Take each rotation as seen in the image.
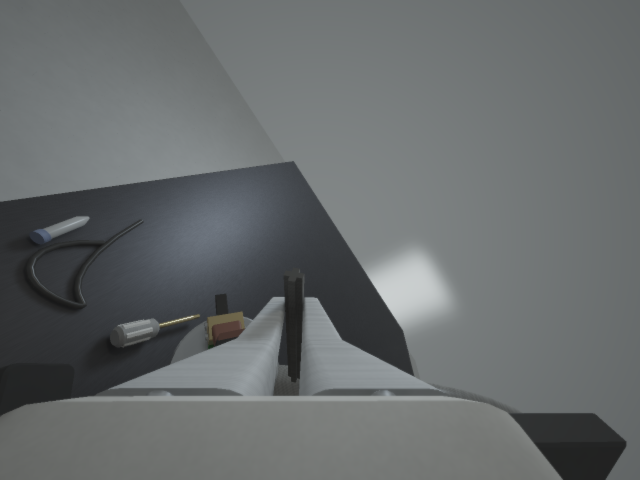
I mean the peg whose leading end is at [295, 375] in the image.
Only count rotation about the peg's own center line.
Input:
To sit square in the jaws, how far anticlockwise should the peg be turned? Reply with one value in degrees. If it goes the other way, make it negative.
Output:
12
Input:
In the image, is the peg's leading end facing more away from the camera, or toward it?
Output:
away
